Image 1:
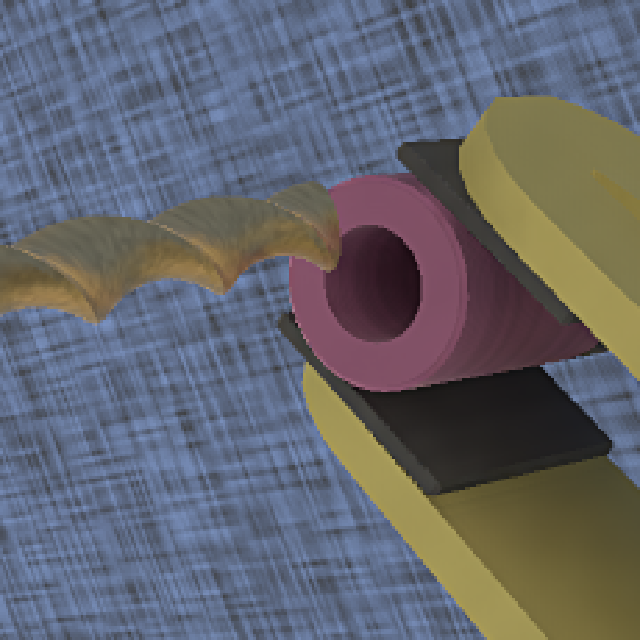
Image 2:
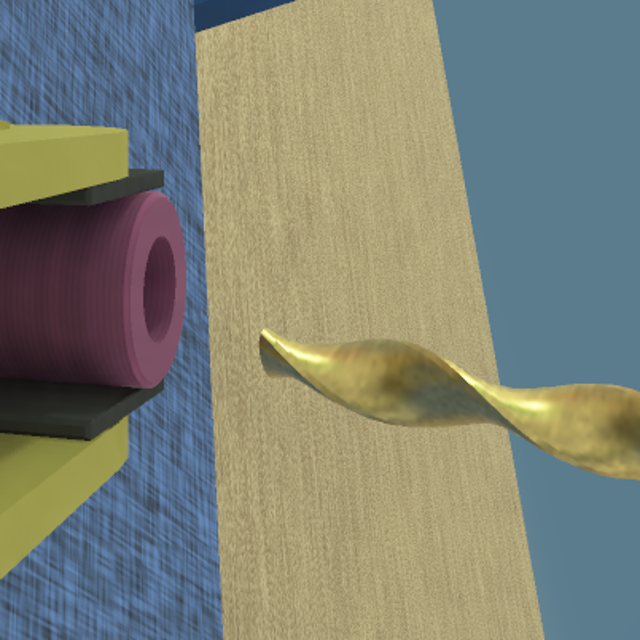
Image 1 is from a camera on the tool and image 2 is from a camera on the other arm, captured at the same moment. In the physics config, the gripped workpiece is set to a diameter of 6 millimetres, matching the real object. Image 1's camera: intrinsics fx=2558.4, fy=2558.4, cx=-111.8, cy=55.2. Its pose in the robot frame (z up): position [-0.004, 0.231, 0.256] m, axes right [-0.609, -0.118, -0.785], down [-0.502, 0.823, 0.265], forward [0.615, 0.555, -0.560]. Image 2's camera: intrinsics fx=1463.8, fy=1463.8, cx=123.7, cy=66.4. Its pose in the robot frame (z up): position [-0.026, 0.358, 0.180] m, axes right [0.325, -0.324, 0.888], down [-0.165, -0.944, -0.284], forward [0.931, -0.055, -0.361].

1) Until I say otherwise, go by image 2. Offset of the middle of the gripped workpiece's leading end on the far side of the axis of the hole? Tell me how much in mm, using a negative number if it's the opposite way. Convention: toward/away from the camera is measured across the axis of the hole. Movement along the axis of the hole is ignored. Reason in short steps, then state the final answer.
Image 2: leading end at (270, 353), hole at (160, 289)
Image 1: leading end at (320, 225), hole at (372, 283)
Let g be the gap along the axis, d the offset away from image 2's camera, and s the offset downward in image 2
s ≈ 4.2 mm
In image 2 it looks 8.4 mm out along the axis: 0.95 g + 0.3 d - 0.01 s = 8.4
In image 1 it looks -4.1 mm across the axis (down is positive): -0.86 d - 0.51 s = -4.1
Solving: g = 8.2 mm, d = 2.3 mm
=> 2.3
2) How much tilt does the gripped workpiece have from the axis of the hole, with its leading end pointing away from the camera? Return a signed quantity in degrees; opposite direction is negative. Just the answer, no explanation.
8
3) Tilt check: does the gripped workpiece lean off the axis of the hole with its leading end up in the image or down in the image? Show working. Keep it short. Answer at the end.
Leading end at (270, 353)
20 mm back along its center line: (542, 414)
If it were straight, that would be at (550, 371)
The difference has a component of 42.3 px down in the image
At about 14.86 px/mm, that's 42.3 / 14.86 = 2.8 mm
Its rear end leans asin(2.8 / 20) = 8° that way, so its leading end points up in the image
=> up
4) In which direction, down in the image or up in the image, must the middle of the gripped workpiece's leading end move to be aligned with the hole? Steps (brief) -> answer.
Leading end at (270, 353), hole at (160, 289)
Gap along the axis ≈ 8.1 mm
Pushed straight in, it lands at (166, 346)
Its miss has a component of 57.0 px down in the image
Scale that way ≈ 13.43 px/mm
Offset = 57.0 / 13.43 = 4.2 mm
=> up
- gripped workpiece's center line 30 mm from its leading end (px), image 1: (87, 270)
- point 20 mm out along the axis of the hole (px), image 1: (182, 308)
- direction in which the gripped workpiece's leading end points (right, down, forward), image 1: [0.57, -0.03, 0.82]
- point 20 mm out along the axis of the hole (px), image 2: (430, 303)
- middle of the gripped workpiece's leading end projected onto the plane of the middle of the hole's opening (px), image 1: (393, 218)
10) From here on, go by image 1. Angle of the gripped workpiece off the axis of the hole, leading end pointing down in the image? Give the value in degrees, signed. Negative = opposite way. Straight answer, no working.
-2
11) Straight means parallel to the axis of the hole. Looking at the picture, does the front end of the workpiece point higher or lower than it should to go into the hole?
higher
